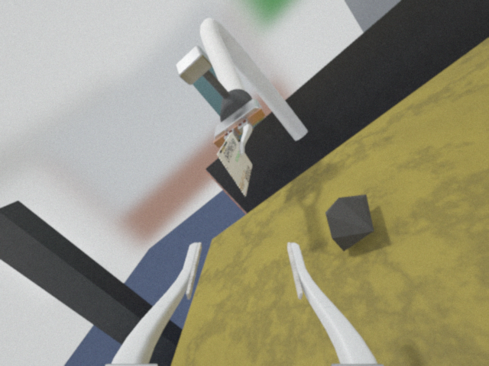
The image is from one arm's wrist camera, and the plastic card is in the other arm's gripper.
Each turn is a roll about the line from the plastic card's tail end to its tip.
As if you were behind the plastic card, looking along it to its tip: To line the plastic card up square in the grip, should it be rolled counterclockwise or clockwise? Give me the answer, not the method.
Clockwise
